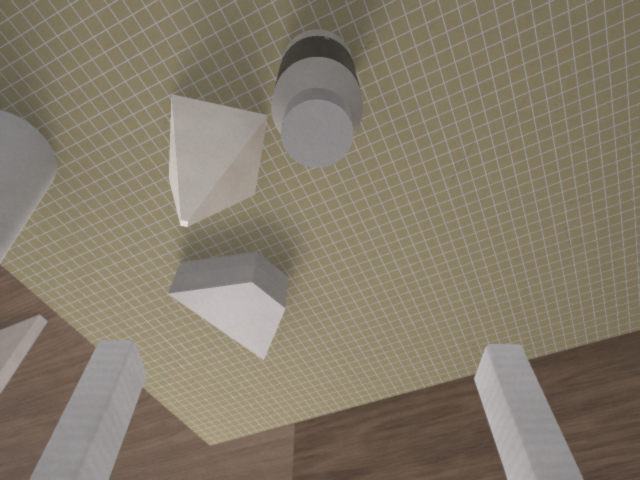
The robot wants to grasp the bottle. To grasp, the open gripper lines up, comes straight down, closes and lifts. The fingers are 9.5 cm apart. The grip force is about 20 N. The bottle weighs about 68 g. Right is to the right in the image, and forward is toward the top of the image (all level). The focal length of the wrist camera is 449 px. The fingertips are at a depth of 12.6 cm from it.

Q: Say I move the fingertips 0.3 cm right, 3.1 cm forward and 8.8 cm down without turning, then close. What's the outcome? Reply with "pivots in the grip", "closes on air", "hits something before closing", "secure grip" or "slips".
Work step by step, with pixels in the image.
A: Open fingertips: (200, 128) and (438, 132)
Their height above the table: 8.3 cm
Way in: clear.
The fingers overlap it by 0.6 cm from their tips.
Width at the pads: 2.7 cm
Once gripped, the pads press on it head-on.
Weight: about 68 g
Center of mass: (317, 92), 0.1 cm horizontally from the middle of where it's gripped
The pads can hold that.
Answer: secure grip
